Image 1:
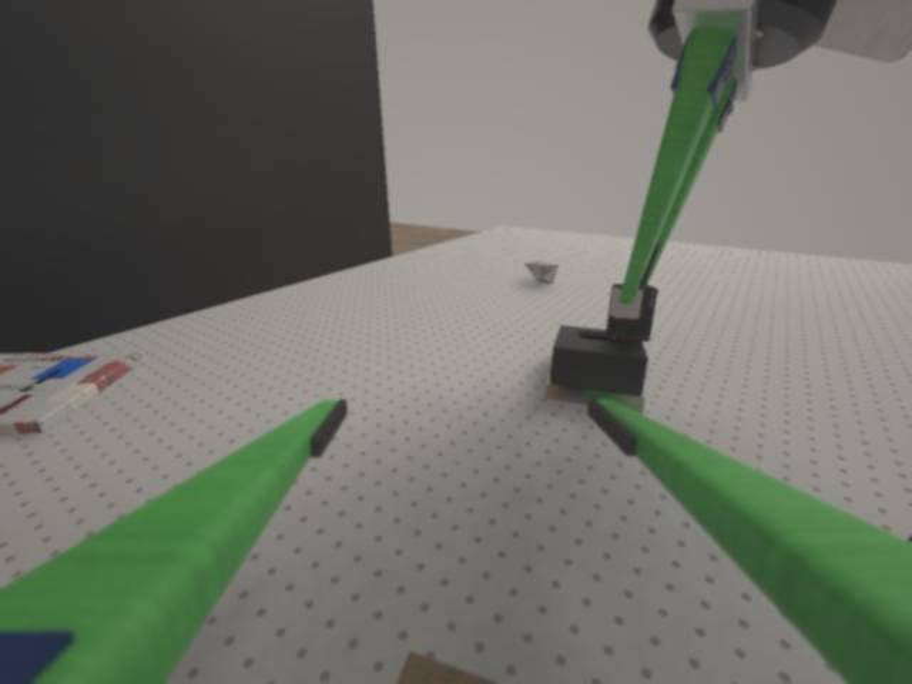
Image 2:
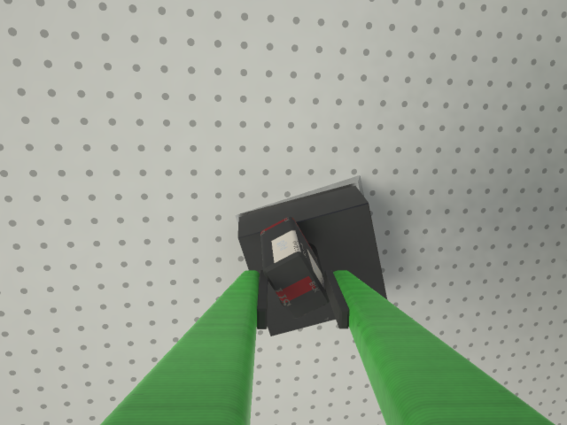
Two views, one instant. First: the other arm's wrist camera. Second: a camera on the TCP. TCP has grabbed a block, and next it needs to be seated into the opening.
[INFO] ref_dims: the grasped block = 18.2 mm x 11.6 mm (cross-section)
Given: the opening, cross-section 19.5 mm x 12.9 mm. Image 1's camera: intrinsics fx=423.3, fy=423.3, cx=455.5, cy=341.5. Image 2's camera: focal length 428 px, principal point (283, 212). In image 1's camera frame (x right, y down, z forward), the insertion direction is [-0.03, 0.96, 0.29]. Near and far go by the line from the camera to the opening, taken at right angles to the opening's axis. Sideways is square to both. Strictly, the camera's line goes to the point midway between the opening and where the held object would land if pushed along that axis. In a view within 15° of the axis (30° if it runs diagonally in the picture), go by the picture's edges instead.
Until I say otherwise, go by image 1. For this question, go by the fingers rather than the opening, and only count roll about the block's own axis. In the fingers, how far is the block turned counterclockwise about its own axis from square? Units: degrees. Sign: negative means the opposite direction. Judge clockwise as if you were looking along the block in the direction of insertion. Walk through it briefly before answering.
Across its leading end, its midline runs from (609, 337) to (644, 339)
Square in the fingers, that would run from (609, 335) to (645, 341)
So it's rolled about 29° counterclockwise
Answer: +29
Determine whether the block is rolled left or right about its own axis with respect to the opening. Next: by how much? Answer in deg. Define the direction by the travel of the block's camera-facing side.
Right, 14°
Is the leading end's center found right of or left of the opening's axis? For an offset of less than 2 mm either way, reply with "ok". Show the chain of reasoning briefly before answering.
Leading end at (626, 338), opening at (600, 336)
Gap along the axis ≈ 0.1 mm
Pushed straight in, it lands at (626, 338)
Its miss has a component of 26.1 px right
Scale that way ≈ 2.19 px/mm
Offset = 26.1 / 2.19 = 11.9 mm
Answer: Right
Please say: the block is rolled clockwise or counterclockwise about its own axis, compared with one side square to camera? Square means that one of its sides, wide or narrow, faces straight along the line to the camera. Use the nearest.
Counterclockwise
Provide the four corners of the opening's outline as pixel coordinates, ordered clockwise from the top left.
(580, 330), (621, 335), (622, 342), (579, 337)
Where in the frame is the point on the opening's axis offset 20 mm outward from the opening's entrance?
(606, 295)
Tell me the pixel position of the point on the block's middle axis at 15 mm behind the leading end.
(631, 308)
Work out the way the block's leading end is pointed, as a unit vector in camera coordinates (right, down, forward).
[-0.03, 0.96, 0.29]
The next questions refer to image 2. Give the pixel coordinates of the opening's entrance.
(298, 276)
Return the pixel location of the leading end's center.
(288, 245)
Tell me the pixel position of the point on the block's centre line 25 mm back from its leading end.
(297, 286)
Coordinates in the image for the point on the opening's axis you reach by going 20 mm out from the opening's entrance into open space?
(305, 311)
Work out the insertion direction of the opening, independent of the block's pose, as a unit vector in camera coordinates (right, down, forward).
[-0.08, -0.36, 0.93]
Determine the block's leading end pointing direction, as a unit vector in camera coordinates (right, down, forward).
[-0.08, -0.36, 0.93]
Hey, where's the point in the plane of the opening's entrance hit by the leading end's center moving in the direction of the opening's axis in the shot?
(288, 245)
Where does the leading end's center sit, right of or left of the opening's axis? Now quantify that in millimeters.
Left, 0.8 mm
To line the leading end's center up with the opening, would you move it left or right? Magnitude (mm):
Right, 0.8 mm
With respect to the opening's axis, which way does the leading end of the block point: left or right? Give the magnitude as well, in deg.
0°
